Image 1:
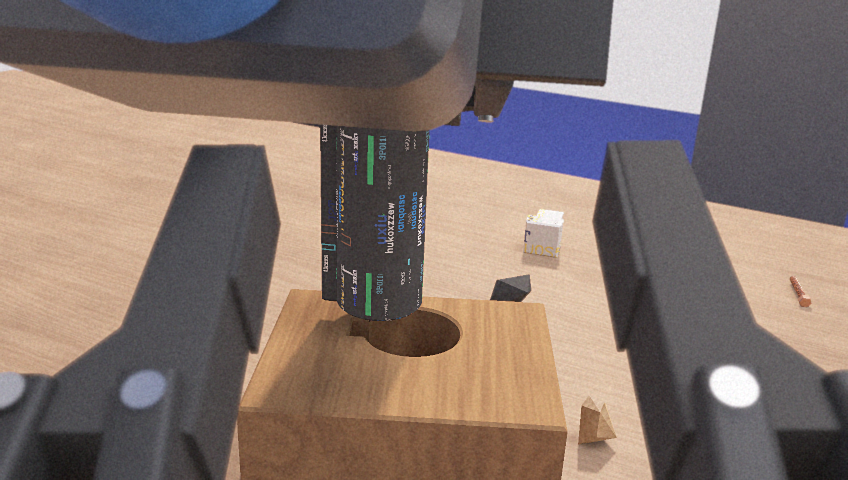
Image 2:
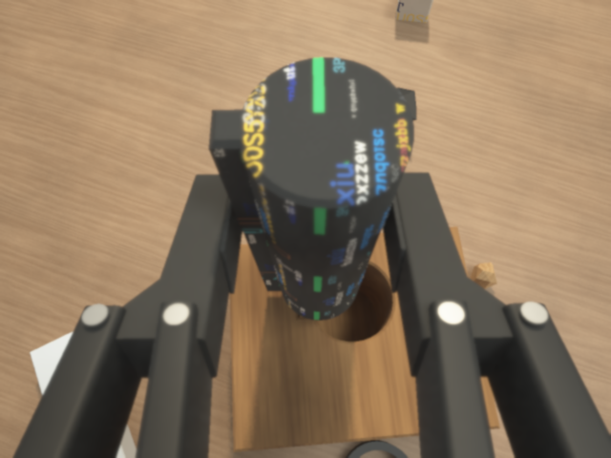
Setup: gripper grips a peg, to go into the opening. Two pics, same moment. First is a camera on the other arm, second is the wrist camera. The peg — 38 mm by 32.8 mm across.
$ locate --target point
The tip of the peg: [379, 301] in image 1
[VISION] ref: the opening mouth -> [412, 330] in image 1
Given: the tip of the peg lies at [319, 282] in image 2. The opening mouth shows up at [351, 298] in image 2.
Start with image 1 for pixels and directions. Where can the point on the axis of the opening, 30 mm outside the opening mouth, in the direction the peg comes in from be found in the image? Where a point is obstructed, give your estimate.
[415, 258]

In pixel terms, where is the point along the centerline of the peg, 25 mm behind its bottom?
[380, 242]

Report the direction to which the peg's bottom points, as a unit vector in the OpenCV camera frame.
[-0.04, 0.92, 0.39]

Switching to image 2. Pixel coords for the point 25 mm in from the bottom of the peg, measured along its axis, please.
[319, 265]

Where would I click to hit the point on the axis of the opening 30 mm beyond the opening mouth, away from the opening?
[357, 281]

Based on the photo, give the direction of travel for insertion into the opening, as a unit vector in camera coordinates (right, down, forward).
[0.02, 0.35, 0.94]

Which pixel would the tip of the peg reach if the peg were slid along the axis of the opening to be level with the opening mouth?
[318, 286]

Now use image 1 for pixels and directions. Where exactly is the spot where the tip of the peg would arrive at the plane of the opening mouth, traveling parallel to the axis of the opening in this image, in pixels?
[379, 319]

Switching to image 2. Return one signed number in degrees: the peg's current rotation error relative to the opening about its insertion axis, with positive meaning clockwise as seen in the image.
4.6

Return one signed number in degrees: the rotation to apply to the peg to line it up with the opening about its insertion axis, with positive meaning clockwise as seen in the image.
-4.6

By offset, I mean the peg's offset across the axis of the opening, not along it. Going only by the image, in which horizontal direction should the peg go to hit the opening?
Rightward

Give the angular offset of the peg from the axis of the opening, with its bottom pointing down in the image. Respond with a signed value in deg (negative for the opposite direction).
0.2

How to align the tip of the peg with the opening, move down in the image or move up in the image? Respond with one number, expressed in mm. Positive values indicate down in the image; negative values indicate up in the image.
5

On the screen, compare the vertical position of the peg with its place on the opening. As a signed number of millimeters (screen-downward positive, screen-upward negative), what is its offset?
-5 mm
